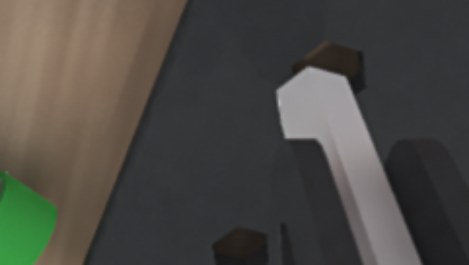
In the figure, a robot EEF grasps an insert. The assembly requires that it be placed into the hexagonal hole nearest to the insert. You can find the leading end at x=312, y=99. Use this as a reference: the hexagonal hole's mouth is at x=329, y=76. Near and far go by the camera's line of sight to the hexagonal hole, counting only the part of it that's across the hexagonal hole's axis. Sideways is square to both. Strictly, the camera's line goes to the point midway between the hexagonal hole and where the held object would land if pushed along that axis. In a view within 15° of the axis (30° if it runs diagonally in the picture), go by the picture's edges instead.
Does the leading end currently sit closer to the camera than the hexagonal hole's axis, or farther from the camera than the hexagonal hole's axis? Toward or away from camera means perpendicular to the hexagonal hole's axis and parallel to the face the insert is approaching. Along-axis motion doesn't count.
Closer
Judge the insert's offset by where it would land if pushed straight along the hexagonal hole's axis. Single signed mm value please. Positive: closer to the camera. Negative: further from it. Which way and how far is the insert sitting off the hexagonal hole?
2
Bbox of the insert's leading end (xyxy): [276, 66, 348, 131]
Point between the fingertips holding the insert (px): x=339, y=184
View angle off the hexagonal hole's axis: 31 deg
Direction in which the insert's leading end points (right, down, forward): [0.00, -0.56, 0.83]
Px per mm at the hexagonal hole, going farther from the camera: 8.0
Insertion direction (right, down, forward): [0.00, -0.55, 0.83]
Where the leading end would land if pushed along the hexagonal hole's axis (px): x=303, y=72
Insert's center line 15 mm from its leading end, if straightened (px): x=341, y=180
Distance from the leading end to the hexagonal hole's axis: 3 mm
